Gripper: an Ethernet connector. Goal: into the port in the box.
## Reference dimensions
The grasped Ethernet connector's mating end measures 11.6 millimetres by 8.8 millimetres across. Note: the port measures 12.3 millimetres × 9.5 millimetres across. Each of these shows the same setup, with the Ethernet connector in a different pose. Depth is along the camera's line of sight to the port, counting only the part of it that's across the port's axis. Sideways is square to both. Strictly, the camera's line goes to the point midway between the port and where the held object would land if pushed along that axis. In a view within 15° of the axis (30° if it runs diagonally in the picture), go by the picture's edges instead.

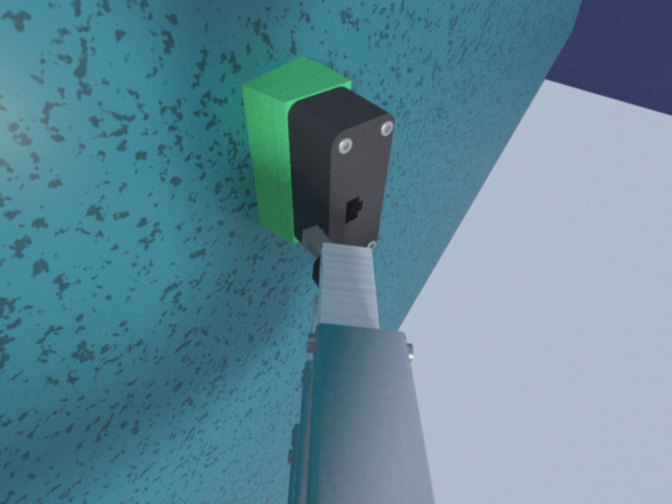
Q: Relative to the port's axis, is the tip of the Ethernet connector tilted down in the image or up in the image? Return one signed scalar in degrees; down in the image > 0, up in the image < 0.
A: -10
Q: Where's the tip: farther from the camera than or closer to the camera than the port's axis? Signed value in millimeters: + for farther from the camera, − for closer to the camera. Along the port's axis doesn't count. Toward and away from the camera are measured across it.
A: -12.9
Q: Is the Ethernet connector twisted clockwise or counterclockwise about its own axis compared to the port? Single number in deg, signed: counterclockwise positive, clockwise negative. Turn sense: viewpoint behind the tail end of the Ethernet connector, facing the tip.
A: -1

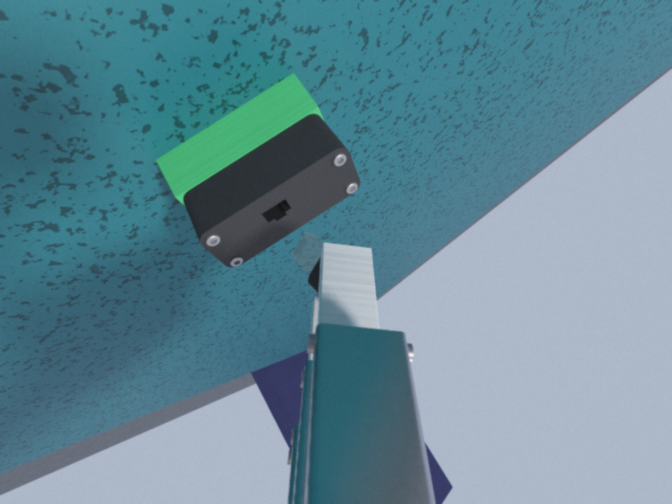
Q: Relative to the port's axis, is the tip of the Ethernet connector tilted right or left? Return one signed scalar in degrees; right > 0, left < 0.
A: -12
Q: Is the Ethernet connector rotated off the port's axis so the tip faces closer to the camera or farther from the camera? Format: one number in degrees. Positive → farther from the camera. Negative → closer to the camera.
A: 1
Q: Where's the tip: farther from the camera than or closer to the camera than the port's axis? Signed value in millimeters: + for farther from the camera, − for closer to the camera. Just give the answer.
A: -2.5
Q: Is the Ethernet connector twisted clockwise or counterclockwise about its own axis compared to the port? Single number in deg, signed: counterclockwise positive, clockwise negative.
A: 28

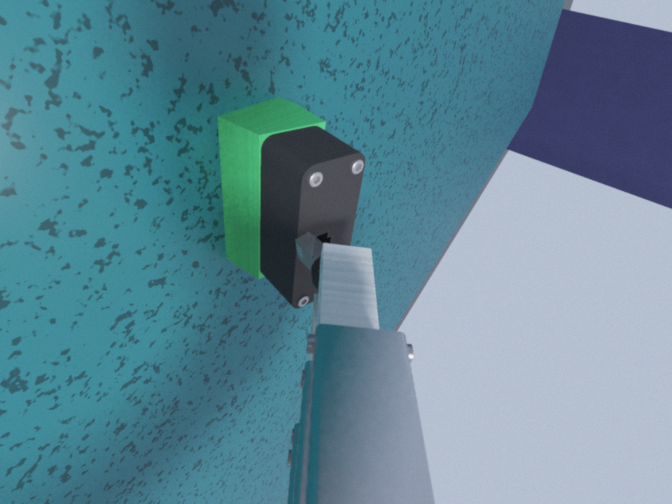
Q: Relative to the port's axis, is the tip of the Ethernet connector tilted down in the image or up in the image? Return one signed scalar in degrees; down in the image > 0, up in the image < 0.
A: -2
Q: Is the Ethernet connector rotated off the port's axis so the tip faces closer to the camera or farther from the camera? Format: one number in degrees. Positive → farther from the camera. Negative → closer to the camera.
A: -2
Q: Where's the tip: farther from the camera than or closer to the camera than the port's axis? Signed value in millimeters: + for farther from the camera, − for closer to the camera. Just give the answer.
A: -10.3
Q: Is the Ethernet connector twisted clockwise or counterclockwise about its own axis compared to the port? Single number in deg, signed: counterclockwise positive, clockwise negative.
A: 13

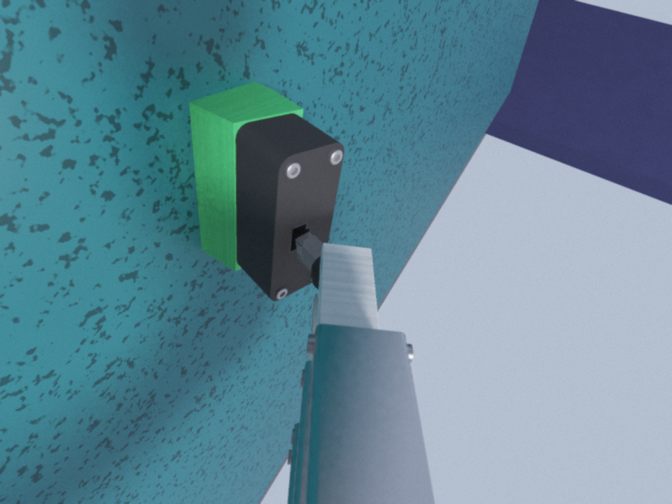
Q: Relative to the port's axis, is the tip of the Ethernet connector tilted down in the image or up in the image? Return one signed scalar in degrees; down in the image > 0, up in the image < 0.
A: -2
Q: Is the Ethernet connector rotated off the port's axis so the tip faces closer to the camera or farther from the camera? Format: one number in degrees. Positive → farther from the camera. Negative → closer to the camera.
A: 2
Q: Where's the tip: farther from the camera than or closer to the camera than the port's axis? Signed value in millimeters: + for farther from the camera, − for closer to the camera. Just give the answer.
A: -2.4
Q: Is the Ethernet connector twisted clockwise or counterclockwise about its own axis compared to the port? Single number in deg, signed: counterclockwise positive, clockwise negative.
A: 13
